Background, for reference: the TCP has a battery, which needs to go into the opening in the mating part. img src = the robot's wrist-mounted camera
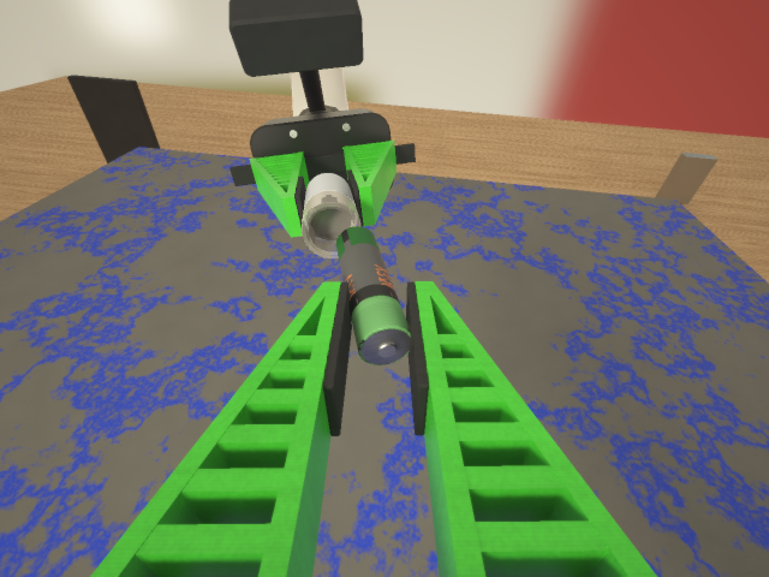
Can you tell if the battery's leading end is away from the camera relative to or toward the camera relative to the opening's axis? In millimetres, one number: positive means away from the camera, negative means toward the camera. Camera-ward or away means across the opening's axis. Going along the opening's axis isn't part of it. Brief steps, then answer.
Tip at (355, 243), opening at (332, 231)
Gap along the axis ≈ 3.3 mm
Pushed straight in, it lands at (355, 240)
Its miss has a component of 11.5 px away from the camera
Scale that way ≈ 2.61 px/mm
Offset = 11.5 / 2.61 = 4.4 mm
=> 4.4

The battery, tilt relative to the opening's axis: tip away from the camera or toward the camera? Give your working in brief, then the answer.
Tip at (355, 243)
50 mm back along its center line: (386, 347)
If it were straight, that would be at (374, 323)
The difference has a component of 28.3 px away from the camera
At about 3.27 px/mm, that's 28.3 / 3.27 = 8.7 mm
Its tail end leans asin(8.7 / 50) = 10° that way, so its tip points toward the camera
=> toward

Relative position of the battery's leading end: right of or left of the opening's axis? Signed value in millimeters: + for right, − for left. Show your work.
Tip at (355, 243), opening at (332, 231)
Gap along the axis ≈ 3.3 mm
Pushed straight in, it lands at (355, 240)
Its miss has a component of 21.2 px right
Scale that way ≈ 2.77 px/mm
Offset = 21.2 / 2.77 = 7.7 mm
=> 7.7

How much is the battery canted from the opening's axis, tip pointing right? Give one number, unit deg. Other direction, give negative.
-2
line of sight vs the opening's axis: 20°
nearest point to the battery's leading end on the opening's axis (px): (332, 235)
